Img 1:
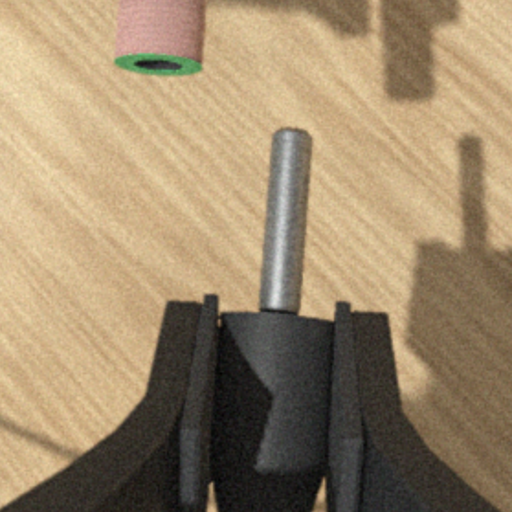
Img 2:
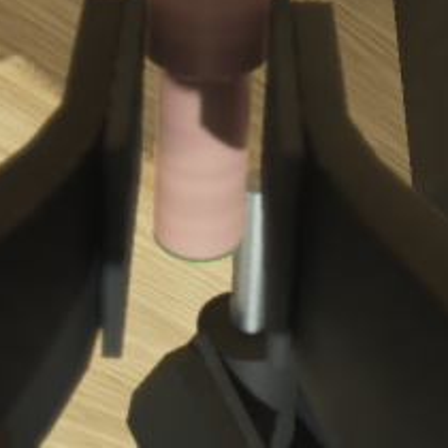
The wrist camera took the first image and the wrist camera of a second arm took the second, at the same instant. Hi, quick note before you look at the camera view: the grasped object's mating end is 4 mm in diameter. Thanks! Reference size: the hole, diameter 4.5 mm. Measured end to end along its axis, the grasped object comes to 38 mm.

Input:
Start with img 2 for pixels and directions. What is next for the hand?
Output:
Swing the grasped object's tail end 3° further from the camera, pivoting on its tip. Shift the grasped object 5.3 mm to the left and 13.7 mm nearer to the camera. Then guide it straight in.
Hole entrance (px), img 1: x=158, y=65
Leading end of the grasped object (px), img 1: x=292, y=130
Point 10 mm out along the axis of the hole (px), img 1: x=150, y=173
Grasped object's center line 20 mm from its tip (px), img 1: x=276, y=339
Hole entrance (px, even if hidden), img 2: x=198, y=231
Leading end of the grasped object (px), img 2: x=256, y=177
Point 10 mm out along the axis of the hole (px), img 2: x=194, y=318
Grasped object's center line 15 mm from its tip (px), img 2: x=250, y=300
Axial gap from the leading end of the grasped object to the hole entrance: 4.0 mm
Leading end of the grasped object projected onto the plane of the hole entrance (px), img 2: x=259, y=143
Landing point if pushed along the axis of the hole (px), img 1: x=294, y=90
